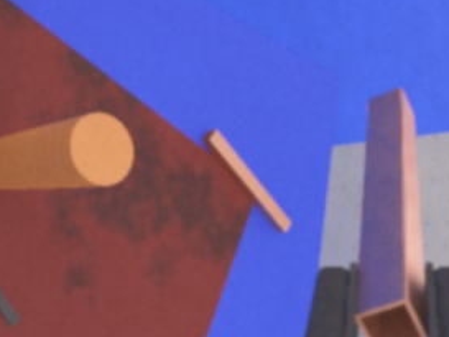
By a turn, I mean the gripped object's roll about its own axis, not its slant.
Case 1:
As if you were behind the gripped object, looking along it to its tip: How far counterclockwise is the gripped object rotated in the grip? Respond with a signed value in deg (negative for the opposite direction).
22
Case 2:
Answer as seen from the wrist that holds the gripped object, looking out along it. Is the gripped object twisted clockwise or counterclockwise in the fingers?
Counterclockwise
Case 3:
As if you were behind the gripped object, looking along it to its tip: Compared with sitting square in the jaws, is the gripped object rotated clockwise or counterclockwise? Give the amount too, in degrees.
22° counterclockwise
